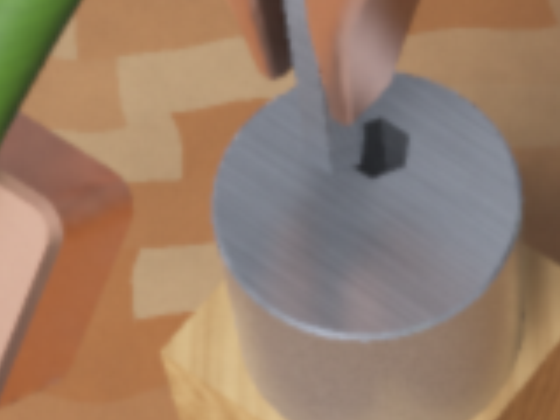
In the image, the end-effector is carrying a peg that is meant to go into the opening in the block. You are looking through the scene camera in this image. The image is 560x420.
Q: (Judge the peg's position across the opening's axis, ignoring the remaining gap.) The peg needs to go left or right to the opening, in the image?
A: Right
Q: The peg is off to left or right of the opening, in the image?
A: Left
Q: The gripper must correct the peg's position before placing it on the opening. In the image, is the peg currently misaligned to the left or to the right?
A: To the left
